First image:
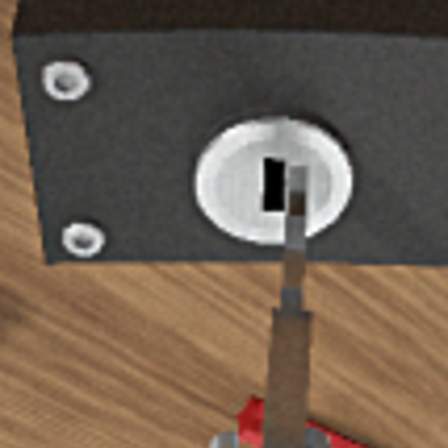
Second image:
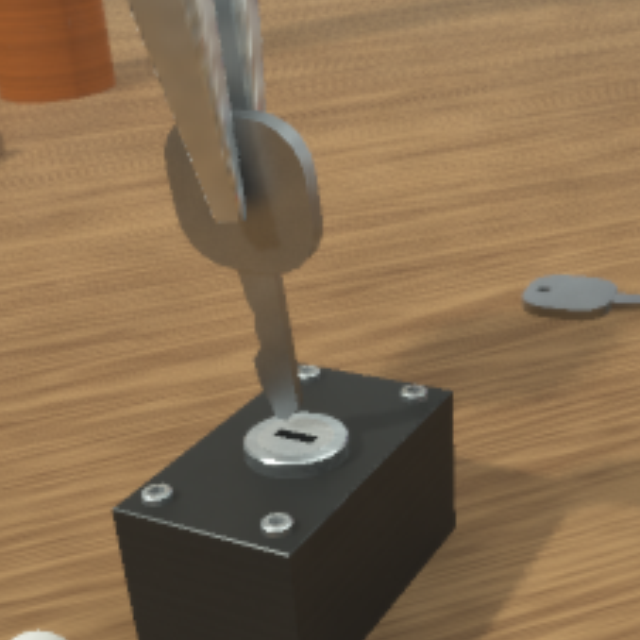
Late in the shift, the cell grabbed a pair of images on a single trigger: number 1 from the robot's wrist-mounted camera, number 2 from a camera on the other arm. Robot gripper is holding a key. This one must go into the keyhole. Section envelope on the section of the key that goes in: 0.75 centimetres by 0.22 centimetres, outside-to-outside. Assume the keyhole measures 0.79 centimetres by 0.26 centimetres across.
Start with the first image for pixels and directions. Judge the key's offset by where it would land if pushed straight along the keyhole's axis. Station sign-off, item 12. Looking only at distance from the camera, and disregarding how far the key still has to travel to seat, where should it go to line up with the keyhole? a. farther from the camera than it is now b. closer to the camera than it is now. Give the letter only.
a
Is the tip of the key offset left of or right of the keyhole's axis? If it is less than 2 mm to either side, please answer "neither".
Right
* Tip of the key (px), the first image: [298, 173]
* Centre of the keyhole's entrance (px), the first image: [274, 185]
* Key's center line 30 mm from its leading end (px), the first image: [287, 371]
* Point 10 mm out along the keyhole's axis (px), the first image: [281, 241]
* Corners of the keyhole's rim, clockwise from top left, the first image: [264, 158], [287, 158], [283, 211], [261, 211]
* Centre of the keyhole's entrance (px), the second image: [295, 436]
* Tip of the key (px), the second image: [284, 416]
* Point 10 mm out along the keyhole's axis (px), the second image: [290, 384]
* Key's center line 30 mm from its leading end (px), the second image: [256, 262]
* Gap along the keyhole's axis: 2 mm
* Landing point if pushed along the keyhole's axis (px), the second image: [286, 426]
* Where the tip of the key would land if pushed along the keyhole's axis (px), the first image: [296, 162]
